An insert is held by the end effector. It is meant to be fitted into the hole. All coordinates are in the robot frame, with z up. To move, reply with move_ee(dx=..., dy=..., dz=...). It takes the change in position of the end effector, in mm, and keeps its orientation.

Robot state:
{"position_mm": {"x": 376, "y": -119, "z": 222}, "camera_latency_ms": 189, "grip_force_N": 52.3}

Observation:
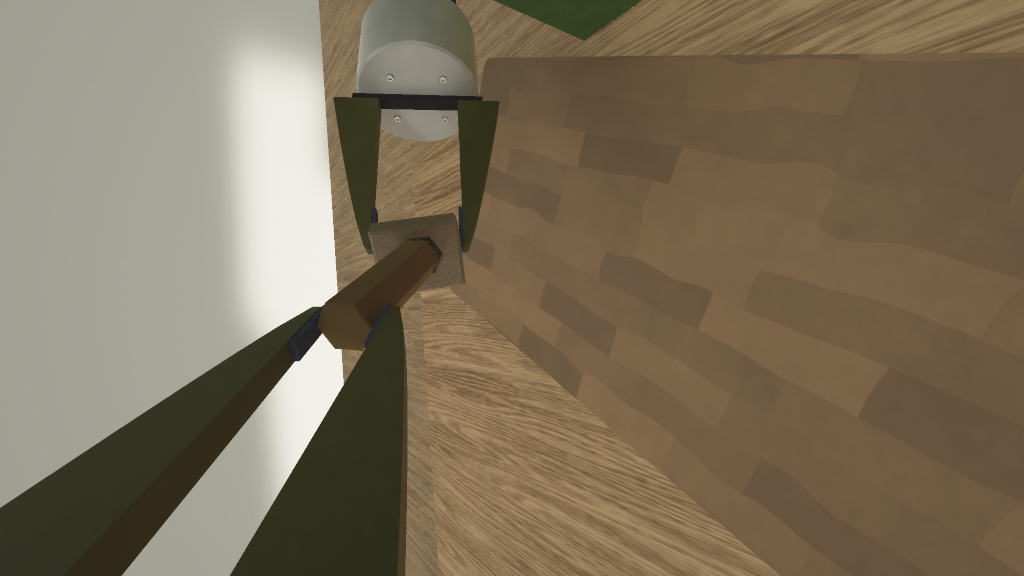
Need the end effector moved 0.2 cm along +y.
move_ee(dx=0, dy=2, dz=0)
